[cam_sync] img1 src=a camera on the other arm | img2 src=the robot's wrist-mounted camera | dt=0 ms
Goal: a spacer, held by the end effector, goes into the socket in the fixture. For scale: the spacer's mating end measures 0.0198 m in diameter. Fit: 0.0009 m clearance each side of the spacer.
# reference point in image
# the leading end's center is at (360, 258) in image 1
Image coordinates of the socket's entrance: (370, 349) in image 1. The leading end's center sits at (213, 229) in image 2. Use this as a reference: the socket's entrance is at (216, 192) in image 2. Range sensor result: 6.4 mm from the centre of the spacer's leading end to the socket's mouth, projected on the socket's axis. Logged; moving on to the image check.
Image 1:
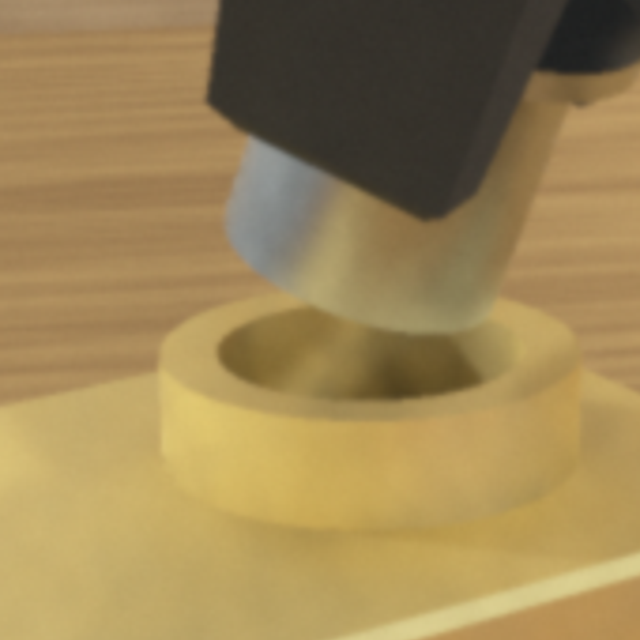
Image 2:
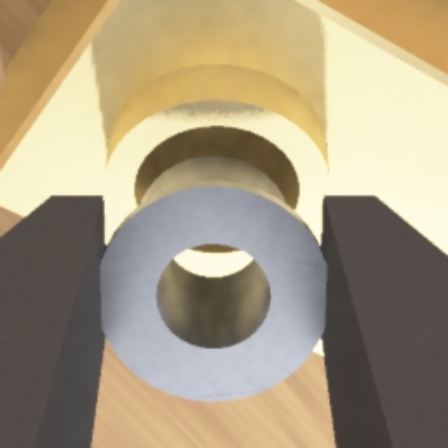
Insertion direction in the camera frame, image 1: [0.01, 0.92, 0.40]
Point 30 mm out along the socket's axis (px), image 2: (215, 359)
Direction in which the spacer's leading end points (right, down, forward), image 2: [0.00, -0.37, 0.93]
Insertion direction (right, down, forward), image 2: [0.01, -0.66, 0.75]
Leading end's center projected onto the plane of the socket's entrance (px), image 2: (213, 197)
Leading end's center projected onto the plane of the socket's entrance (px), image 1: (361, 345)
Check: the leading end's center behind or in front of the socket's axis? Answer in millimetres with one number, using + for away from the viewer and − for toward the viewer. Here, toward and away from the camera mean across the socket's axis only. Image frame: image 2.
+0.9
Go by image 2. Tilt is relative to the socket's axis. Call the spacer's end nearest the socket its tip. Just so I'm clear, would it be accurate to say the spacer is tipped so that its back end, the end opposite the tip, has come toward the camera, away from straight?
Yes
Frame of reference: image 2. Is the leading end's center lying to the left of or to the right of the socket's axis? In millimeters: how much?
Left, 0.4 mm
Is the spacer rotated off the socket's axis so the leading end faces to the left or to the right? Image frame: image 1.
Left
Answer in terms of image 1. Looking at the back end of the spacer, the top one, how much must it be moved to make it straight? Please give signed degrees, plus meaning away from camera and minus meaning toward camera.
+9°
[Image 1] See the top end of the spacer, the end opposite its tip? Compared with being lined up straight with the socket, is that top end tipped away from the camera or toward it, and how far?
Toward the camera, 9 degrees.
